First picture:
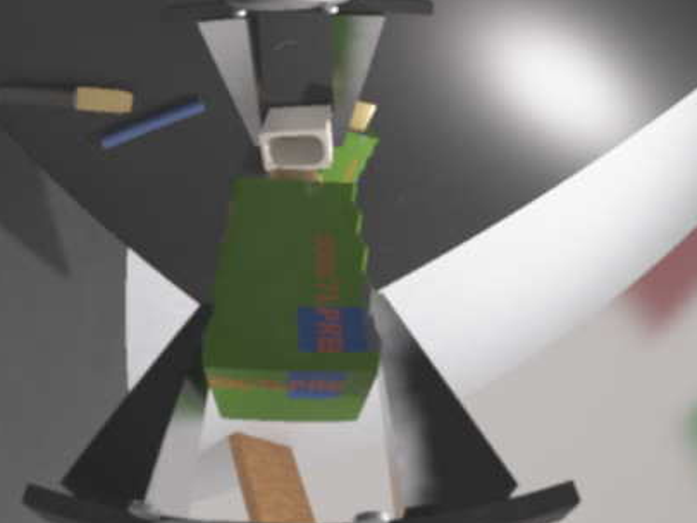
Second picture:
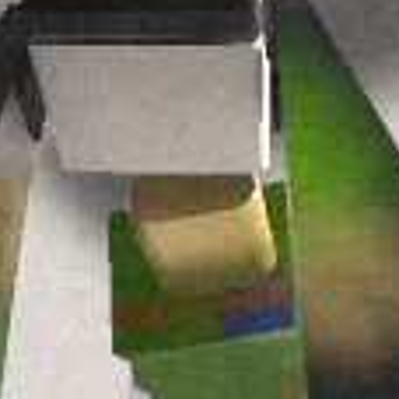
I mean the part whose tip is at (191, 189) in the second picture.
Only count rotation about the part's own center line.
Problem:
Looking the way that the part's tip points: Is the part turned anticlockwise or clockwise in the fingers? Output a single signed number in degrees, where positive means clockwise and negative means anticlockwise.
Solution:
+9.5
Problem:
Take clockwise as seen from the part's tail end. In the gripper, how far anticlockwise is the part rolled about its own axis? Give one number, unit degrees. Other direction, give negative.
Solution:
-9.5
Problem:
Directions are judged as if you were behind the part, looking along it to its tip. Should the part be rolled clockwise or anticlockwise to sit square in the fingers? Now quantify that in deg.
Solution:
9.5 deg anticlockwise
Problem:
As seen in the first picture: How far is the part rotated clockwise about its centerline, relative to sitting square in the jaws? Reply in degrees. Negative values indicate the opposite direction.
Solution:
+9.5
